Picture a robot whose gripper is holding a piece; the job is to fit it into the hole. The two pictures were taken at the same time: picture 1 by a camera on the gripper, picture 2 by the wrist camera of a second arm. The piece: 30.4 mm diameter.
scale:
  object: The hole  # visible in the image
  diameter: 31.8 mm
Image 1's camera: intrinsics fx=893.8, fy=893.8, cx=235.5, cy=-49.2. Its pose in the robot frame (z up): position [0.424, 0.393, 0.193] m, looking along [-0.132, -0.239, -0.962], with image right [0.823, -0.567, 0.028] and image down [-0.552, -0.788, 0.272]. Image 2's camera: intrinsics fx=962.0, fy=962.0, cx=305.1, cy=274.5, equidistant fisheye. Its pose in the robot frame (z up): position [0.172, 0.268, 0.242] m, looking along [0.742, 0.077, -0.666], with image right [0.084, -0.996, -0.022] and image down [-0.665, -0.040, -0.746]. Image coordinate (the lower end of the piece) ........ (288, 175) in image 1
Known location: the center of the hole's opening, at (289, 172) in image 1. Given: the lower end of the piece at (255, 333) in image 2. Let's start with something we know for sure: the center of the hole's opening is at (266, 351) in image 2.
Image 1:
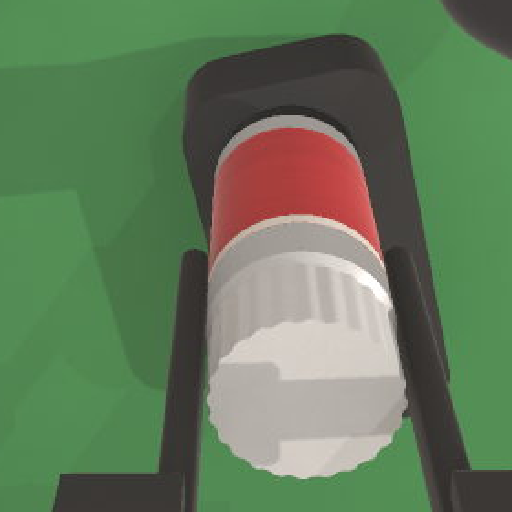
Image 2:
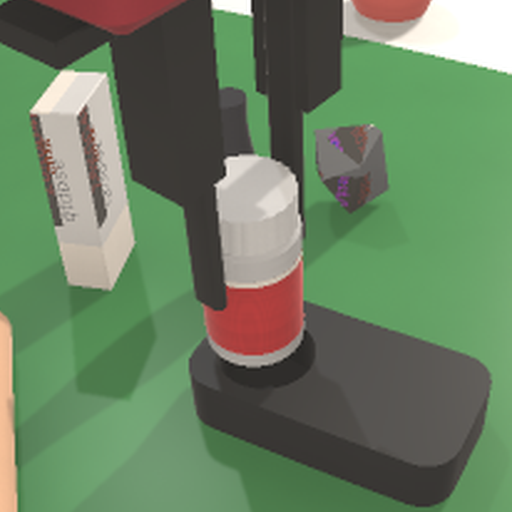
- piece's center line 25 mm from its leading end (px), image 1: (294, 251)
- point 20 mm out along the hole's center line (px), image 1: (297, 225)
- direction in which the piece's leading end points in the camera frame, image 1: [0.01, -0.31, 0.95]
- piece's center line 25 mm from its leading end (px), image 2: (251, 277)
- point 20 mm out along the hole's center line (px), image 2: (262, 306)
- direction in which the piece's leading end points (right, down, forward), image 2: [0.01, 0.71, 0.71]
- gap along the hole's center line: 7 mm
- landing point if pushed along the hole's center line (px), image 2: (256, 348)
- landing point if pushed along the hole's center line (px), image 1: (285, 159)

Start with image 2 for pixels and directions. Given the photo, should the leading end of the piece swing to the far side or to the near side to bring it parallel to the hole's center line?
near side

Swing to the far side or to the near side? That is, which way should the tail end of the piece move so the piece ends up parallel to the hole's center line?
far side

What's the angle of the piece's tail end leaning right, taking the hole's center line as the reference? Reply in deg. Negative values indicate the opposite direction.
0.1

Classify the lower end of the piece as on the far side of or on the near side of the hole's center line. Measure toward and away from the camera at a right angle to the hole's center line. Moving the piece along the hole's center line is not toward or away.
far side

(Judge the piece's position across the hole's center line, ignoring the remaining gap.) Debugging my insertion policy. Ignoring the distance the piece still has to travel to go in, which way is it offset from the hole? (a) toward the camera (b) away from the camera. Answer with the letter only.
b
